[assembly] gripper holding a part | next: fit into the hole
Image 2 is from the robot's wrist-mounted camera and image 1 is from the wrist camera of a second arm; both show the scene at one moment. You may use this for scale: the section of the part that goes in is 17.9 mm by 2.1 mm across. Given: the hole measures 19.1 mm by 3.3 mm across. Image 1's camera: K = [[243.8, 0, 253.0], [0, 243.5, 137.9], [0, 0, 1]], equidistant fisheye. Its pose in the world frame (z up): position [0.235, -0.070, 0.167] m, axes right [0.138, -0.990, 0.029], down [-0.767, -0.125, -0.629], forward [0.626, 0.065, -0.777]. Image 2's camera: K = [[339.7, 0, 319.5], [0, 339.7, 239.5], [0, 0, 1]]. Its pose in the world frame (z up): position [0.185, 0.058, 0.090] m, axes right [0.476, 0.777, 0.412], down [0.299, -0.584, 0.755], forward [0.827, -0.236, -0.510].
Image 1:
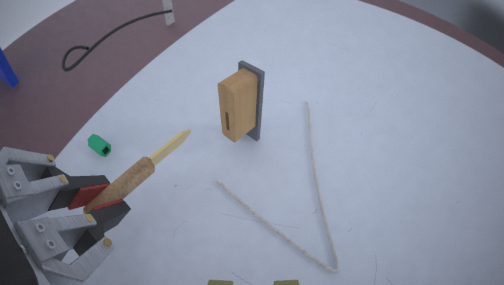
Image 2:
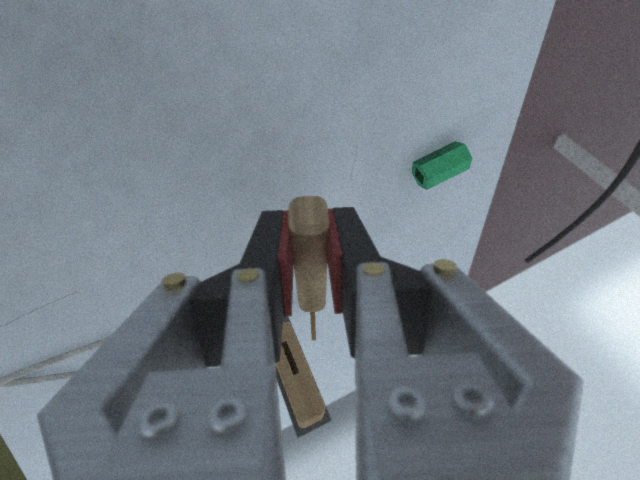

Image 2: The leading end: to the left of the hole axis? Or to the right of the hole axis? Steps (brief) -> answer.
Leading end at (313, 328), hole at (289, 357)
Gap along the axis ≈ 24.0 mm
Pushed straight in, it lands at (312, 343)
Its miss has a component of 23.3 px to the right
Scale that way ≈ 1.78 px/mm
Offset = 23.3 / 1.78 = 13.1 mm
=> Right

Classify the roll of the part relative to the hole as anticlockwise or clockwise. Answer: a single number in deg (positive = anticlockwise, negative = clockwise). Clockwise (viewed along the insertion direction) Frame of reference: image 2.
-21

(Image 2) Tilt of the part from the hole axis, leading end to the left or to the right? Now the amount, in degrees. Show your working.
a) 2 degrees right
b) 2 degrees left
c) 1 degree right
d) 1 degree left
Leading end at (313, 328)
50 mm back along its center line: (311, 283)
If it were straight, that would be at (315, 282)
The difference has a component of 3.9 px to the left
At about 2.55 px/mm, that's 3.9 / 2.55 = 1.5 mm
Its rear end leans asin(1.5 / 50) = 2° that way, so its leading end points to the right
=> a

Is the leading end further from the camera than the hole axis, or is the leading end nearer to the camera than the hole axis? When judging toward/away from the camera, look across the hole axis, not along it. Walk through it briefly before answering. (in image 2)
Image 2: leading end at (313, 328), hole at (289, 357)
Image 1: leading end at (190, 131), hole at (227, 121)
Let g be the gap along the axis, d the offset away from image 2's camera, and s the offset to the right in image 2
s ≈ 13.1 mm
In image 2 it looks 11.7 mm out along the axis: 0.28 g + 0.95 d - 0.11 s = 11.7
In image 1 it looks 26.0 mm out along the axis: 0.89 g + 0.44 d + 0.12 s = 26.0
Solving: g = 24.1 mm, d = 6.7 mm
=> Further
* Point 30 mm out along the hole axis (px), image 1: (196, 145)
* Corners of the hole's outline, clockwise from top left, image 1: (224, 111), (228, 113), (229, 131), (226, 129)
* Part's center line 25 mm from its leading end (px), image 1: (163, 152)
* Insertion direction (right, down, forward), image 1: [0.66, -0.57, 0.49]
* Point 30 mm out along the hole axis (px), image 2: (287, 339)
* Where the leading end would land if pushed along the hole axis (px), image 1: (214, 113)
